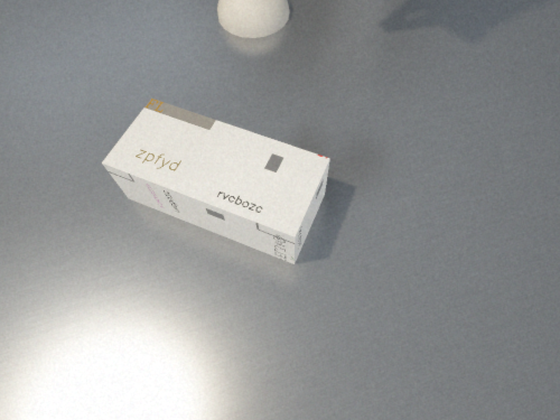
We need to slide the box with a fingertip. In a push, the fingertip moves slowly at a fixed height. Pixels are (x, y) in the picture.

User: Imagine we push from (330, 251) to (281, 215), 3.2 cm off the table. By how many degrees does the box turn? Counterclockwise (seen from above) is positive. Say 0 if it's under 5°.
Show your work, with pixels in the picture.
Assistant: In the picture, it goes mostly left.
The center of mass is at (221, 180). Projected to the push's height, it's at (219, 172).
The push's line passes through the center of mass.
Pushing left, through the center of mass, slides it with almost no turn.
Answer: 0
